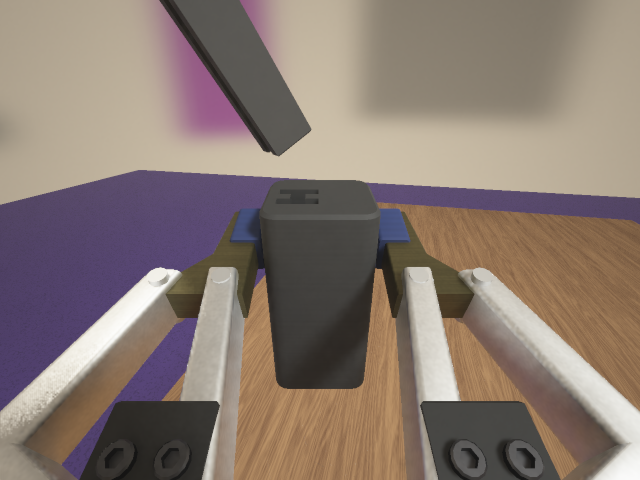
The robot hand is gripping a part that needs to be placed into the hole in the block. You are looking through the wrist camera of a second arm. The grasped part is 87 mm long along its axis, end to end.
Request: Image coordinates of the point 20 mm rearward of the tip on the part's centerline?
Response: [242, 70]
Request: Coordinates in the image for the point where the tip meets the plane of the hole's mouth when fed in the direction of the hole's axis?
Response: [289, 193]
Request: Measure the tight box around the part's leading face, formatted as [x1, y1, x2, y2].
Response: [264, 128, 312, 156]
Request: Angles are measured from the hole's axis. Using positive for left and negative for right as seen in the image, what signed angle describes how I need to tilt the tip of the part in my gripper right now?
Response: 29°
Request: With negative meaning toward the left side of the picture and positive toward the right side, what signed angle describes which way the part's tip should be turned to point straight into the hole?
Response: -29°
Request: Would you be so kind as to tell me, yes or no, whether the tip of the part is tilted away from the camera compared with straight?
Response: Yes
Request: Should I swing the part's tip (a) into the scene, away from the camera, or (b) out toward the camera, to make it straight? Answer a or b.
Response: b
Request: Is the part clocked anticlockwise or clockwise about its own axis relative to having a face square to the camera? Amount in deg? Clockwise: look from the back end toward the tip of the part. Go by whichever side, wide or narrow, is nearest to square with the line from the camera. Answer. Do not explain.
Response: 16° anticlockwise
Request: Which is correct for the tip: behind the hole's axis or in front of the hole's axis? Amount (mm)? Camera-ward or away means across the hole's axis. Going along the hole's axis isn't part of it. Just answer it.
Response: 3 mm behind
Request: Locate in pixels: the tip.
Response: [287, 141]
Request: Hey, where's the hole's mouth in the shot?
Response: [297, 196]
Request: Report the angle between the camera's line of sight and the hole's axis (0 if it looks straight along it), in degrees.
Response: 70
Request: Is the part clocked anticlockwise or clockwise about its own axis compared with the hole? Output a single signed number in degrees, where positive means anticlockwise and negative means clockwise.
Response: 29
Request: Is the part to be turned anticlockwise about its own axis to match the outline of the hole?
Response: No
